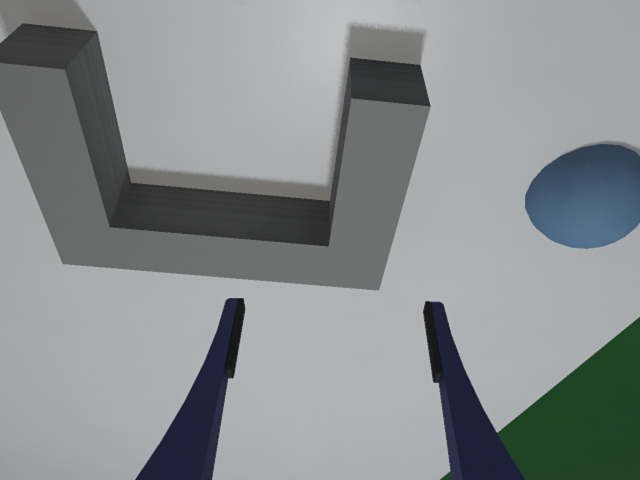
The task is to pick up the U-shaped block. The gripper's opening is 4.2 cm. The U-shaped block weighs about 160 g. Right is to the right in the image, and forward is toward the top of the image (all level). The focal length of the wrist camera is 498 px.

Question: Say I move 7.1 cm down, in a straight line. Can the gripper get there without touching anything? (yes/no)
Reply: no

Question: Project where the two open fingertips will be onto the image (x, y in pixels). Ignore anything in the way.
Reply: (273, 135) and (399, 136)
